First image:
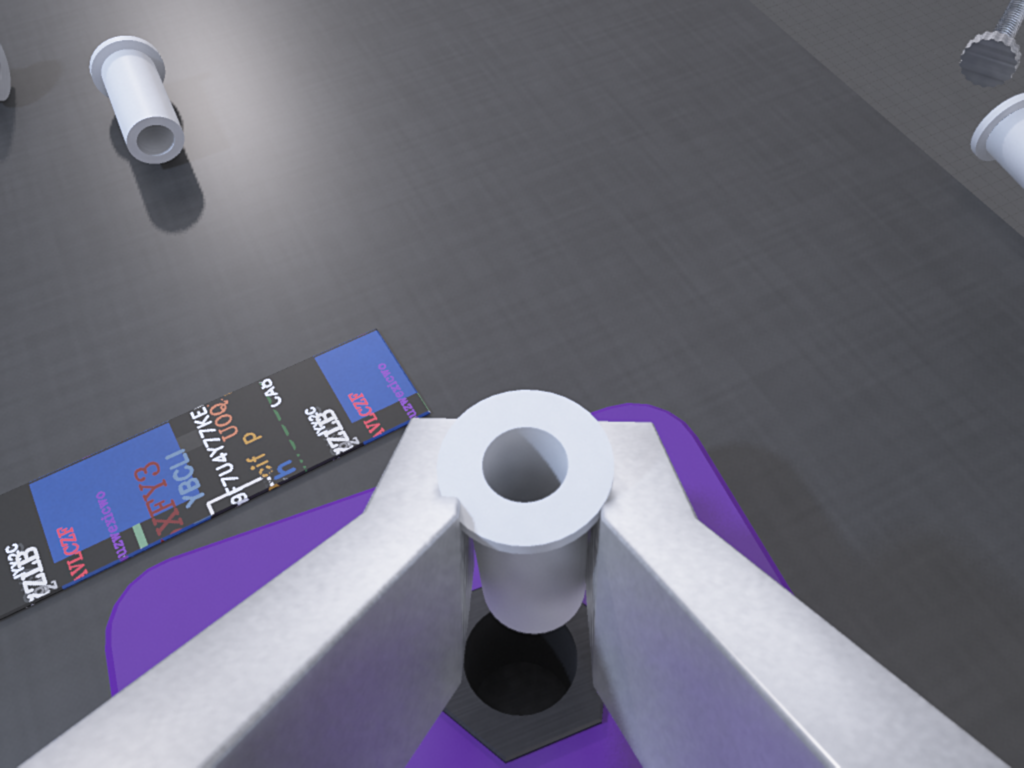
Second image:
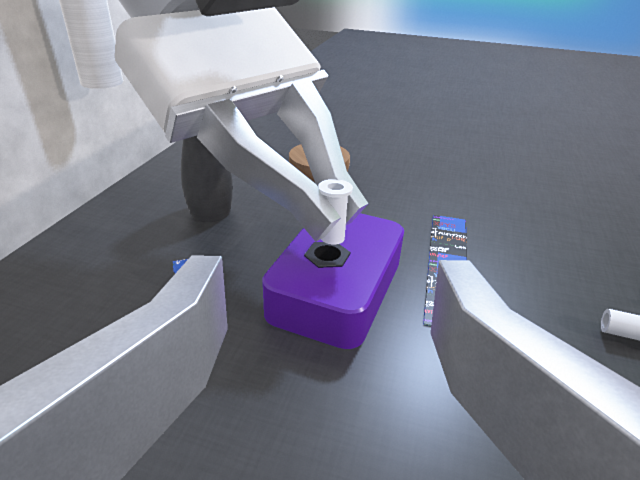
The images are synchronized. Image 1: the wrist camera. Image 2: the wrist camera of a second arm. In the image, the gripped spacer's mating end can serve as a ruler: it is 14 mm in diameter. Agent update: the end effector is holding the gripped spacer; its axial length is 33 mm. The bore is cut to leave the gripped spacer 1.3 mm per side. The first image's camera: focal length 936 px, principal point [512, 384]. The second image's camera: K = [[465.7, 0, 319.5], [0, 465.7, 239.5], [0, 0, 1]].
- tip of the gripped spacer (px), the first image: [533, 583]
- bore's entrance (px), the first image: [520, 657]
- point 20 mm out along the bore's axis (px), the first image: [518, 603]
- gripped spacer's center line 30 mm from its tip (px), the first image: [526, 478]
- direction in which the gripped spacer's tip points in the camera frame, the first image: [0.05, 0.56, 0.83]
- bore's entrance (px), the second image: [327, 253]
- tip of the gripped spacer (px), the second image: [332, 237]
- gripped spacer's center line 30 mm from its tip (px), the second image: [335, 191]
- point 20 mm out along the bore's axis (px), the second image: [329, 225]
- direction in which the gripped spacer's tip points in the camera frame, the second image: [-0.03, 0.85, 0.53]
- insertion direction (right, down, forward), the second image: [-0.03, 0.82, 0.57]
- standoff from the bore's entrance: 14.6 mm
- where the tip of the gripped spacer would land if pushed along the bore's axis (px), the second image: [331, 258]
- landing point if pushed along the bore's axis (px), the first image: [533, 623]

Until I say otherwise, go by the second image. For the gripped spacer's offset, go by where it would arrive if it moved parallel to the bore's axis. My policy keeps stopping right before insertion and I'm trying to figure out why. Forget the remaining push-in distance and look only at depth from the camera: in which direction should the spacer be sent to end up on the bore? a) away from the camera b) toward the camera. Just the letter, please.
a

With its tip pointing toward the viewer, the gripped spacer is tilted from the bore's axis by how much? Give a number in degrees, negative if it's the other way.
2

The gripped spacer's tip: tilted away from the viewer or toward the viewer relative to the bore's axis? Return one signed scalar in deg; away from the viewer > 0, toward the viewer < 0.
-2

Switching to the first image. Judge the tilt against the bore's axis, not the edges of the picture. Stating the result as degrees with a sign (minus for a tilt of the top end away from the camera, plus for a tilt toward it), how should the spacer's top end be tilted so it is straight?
-2°

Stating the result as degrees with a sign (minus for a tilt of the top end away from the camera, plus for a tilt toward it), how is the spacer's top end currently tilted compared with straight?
+2°
